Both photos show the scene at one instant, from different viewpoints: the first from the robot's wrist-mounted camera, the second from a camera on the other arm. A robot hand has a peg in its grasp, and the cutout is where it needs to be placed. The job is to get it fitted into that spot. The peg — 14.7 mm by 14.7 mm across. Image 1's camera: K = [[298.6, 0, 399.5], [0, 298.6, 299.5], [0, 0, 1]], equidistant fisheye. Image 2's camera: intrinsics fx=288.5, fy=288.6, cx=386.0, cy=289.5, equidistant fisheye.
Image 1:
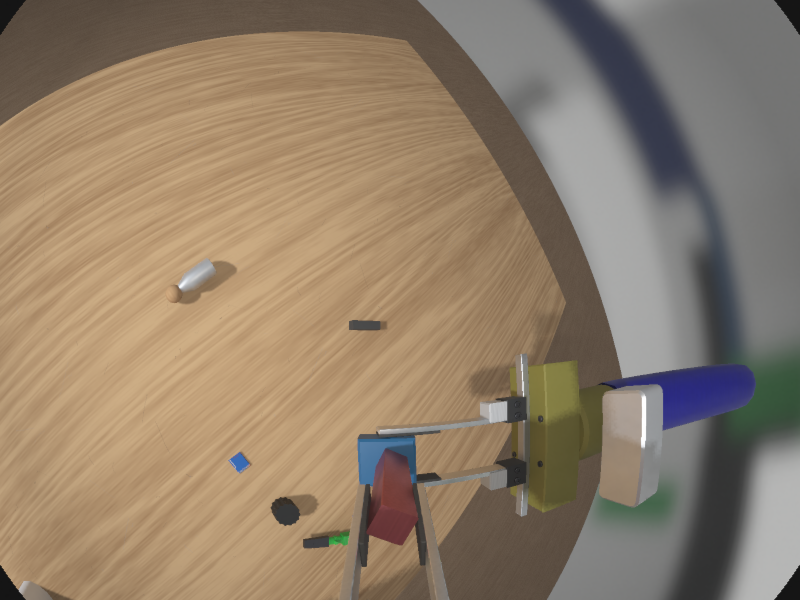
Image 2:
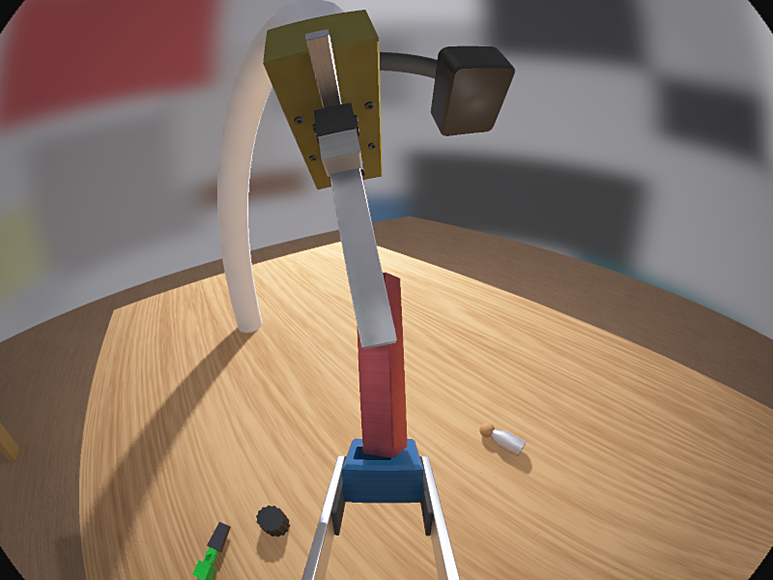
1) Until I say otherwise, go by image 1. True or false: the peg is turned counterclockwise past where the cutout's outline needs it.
False
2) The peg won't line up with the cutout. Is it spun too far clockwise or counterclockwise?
It's spun 26° too far clockwise.
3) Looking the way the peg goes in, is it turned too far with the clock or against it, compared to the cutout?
With it
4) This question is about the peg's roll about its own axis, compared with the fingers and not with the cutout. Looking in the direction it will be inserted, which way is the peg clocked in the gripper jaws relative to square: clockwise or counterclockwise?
Clockwise
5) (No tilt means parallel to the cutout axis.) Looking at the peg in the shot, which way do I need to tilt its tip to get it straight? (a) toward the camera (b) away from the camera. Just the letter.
b
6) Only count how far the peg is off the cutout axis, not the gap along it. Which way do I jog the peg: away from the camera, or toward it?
away
